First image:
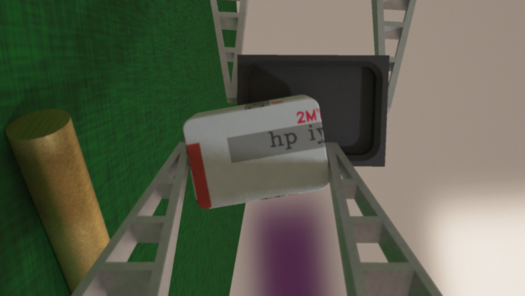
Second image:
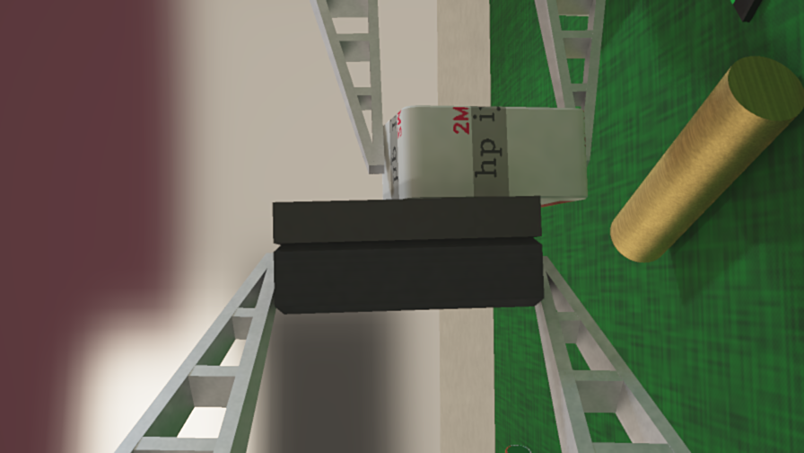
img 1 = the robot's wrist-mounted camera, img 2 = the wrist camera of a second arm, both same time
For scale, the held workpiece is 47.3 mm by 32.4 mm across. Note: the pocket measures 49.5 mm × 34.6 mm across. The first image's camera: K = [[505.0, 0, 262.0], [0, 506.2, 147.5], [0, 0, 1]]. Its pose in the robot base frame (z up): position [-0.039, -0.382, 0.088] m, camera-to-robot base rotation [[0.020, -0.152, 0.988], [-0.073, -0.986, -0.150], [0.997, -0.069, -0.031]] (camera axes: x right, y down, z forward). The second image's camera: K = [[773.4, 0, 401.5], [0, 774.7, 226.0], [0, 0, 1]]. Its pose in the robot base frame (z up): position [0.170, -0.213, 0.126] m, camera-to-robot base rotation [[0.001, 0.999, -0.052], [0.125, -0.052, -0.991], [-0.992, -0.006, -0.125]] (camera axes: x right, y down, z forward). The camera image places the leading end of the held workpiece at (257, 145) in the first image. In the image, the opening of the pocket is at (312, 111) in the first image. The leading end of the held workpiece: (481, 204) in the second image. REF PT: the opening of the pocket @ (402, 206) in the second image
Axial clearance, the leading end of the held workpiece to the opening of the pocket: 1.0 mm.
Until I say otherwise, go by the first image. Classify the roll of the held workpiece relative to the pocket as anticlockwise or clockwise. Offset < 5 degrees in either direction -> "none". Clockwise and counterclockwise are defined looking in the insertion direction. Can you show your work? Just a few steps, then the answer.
Across its leading end, its midline runs from (198, 155) to (316, 134)
Matched to the pocket, that would run from (197, 144) to (316, 145)
So it's rolled about 10° anticlockwise
Final answer: Anticlockwise
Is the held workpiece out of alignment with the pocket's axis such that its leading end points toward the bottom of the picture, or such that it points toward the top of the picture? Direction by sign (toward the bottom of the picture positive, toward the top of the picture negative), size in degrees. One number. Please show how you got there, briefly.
Leading end at (257, 145)
20 mm back along its center line: (256, 153)
If it were straight, that would be at (256, 153)
The difference has a component of 0.0 px toward the bottom of the picture
At about 2.85 px/mm, that's 0.0 / 2.85 = 0.0 mm
Its back end leans asin(0.0 / 20) = 0° that way
Final answer: 0
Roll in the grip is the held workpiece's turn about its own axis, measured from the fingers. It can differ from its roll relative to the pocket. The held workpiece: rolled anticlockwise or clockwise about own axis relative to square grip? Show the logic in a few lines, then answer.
Across its leading end, its midline runs from (198, 155) to (316, 134)
Square in the fingers, that would run from (197, 144) to (316, 145)
So it's rolled about 10° anticlockwise
Final answer: Anticlockwise
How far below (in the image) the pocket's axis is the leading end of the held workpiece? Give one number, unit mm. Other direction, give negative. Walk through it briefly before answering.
Leading end at (257, 145), pocket at (312, 111)
Gap along the axis ≈ 1.0 mm
Pushed straight in, it lands at (257, 144)
Its miss has a component of 33.0 px toward the bottom of the picture
Scale that way ≈ 2.58 px/mm
Offset = 33.0 / 2.58 = 12.8 mm
Final answer: 12.8
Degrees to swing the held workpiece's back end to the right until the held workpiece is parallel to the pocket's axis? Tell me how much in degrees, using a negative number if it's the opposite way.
0
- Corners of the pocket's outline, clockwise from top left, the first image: (248, 65), (378, 66), (374, 156), (248, 155)
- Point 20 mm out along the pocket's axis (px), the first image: (318, 116)
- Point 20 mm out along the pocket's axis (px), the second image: (400, 124)
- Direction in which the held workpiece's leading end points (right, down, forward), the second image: [0.03, 1.00, -0.05]
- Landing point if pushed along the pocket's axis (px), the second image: (481, 208)
